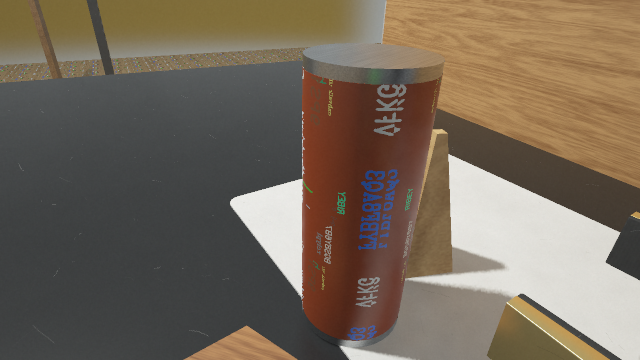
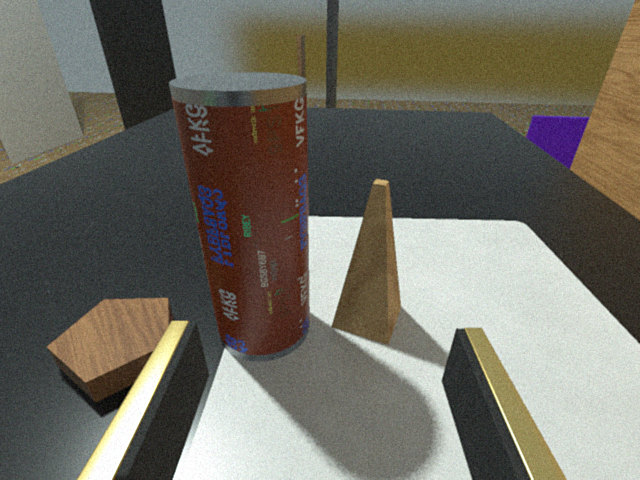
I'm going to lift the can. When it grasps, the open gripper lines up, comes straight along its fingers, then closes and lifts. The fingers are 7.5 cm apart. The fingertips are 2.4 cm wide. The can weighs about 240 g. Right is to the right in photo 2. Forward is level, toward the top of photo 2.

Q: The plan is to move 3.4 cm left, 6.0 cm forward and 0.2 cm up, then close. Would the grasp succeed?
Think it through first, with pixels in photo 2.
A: Open fingertips: (165, 242) and (332, 245)
Their height above the table: 6.9 cm
Way in: clear.
The fingers overlap it by 0.8 cm from their tips.
They only catch its edge, so the first finger pushes it aside.
Answer: No

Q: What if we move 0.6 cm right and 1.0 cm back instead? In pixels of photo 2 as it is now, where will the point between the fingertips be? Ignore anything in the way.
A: (347, 380)

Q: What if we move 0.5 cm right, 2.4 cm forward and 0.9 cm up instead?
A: (337, 281)

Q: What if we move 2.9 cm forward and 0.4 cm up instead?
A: (324, 283)
